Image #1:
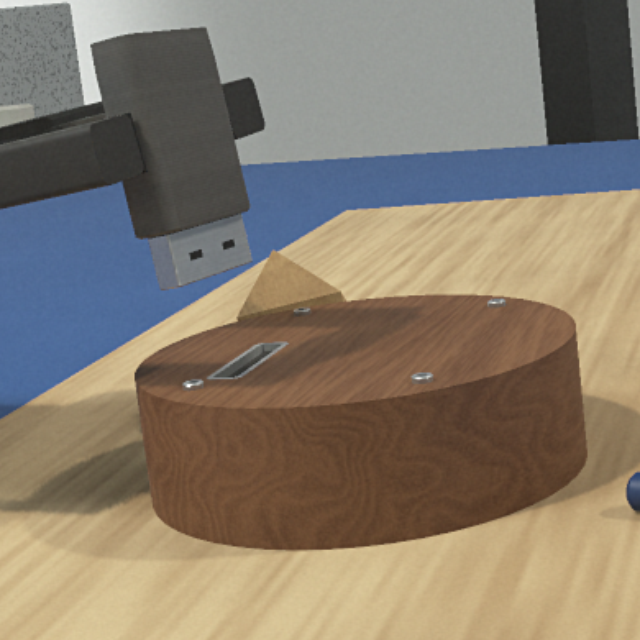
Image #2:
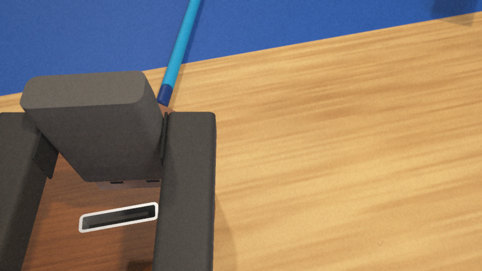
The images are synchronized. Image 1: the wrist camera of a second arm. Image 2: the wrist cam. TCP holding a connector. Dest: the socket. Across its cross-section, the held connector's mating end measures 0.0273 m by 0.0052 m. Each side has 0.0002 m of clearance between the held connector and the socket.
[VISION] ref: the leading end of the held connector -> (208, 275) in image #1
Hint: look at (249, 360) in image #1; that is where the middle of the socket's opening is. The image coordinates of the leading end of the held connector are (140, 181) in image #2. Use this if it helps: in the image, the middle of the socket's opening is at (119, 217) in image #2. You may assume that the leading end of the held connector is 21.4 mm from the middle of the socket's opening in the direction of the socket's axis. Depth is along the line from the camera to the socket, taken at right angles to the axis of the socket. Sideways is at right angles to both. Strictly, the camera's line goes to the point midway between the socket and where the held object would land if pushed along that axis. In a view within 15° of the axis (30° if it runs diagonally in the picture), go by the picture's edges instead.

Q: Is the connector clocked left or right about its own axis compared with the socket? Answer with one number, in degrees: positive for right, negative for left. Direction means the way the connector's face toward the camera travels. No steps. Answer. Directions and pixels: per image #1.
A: -10

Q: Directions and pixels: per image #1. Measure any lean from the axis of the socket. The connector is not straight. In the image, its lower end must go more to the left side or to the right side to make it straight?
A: left

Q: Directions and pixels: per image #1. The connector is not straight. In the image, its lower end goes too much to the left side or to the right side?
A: right

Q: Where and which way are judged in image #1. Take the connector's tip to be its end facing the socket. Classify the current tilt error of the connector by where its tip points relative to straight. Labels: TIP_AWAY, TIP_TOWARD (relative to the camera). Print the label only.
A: TIP_TOWARD

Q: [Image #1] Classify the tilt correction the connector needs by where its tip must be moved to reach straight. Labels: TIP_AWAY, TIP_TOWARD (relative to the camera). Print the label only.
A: TIP_AWAY

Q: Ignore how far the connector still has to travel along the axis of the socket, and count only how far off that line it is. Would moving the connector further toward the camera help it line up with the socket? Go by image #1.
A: No
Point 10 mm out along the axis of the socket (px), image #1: (243, 314)
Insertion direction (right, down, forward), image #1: [0.11, 0.98, 0.17]
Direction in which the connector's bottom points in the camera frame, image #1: [0.22, 0.97, 0.08]
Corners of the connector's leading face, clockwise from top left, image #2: (102, 176), (180, 172), (178, 186), (99, 190)
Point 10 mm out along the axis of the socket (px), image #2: (111, 203)
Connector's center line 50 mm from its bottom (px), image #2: (83, 89)
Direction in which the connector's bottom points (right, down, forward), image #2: [0.07, 0.54, 0.84]
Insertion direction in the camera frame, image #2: [0.04, 0.65, 0.76]
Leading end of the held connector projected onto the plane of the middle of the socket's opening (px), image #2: (153, 213)
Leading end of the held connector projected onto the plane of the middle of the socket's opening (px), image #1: (221, 376)
